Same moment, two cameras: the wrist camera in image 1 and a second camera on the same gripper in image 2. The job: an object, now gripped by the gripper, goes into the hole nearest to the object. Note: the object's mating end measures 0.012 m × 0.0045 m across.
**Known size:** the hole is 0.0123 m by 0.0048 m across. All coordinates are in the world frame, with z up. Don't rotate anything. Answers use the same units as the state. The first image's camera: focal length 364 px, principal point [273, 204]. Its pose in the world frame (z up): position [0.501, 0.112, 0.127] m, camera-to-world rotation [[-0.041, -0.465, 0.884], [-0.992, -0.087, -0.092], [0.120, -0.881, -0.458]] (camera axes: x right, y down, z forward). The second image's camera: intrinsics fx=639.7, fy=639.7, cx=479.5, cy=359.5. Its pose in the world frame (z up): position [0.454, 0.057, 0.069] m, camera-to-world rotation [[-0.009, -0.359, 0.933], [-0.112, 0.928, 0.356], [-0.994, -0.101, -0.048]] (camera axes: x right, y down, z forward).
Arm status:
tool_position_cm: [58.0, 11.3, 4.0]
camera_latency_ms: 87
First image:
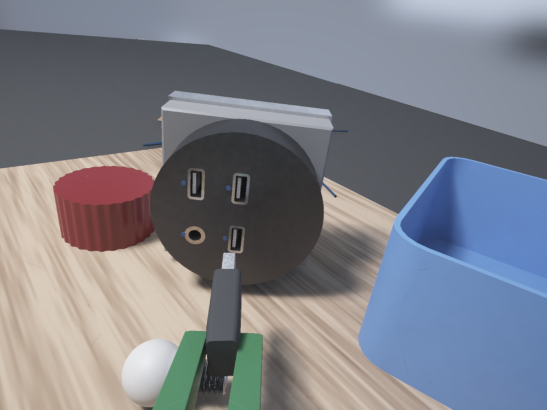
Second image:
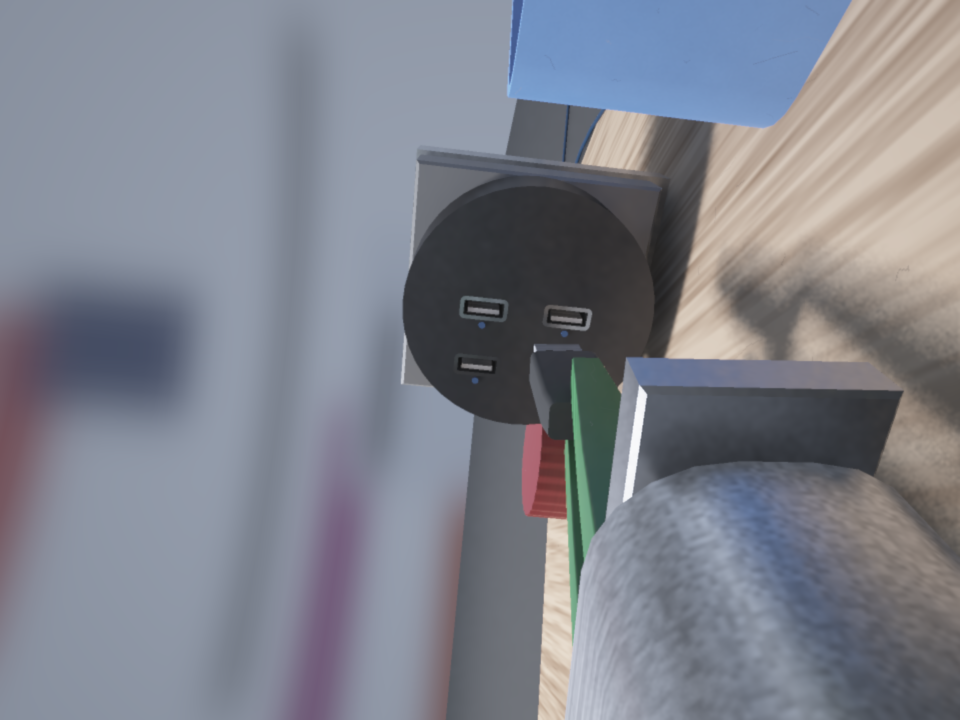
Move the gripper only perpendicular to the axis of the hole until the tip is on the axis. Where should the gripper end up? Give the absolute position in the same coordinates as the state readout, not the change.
[58.0, 11.3, 3.3]
